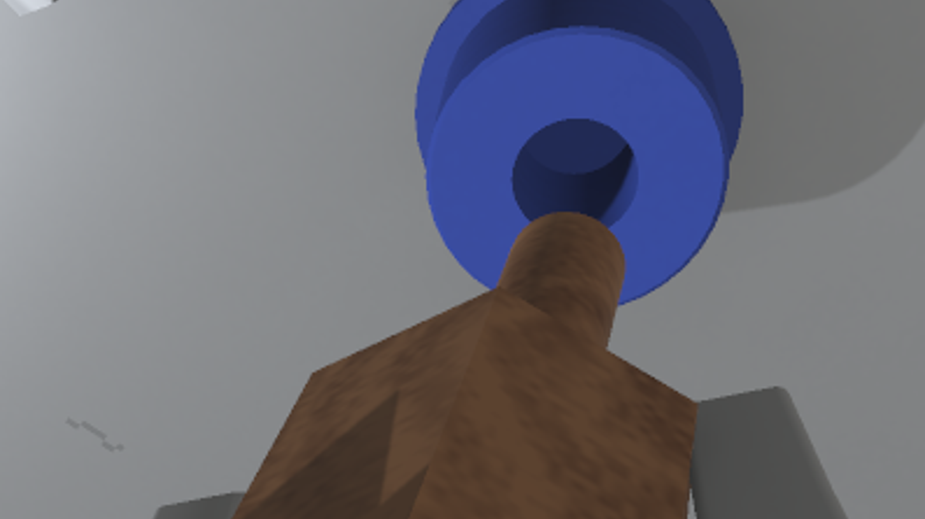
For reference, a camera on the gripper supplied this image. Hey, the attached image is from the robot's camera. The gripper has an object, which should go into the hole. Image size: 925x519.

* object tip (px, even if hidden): [568, 259]
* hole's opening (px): [574, 179]
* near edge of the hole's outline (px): [576, 118]
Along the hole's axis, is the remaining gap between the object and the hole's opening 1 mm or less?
no
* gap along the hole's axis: 19.5 mm
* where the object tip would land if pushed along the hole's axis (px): [571, 143]
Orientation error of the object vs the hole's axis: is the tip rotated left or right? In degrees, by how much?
7° right
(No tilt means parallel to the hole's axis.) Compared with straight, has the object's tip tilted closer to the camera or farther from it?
Closer to the camera.
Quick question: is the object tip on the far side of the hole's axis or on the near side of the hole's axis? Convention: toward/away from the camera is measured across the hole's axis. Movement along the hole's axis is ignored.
near side
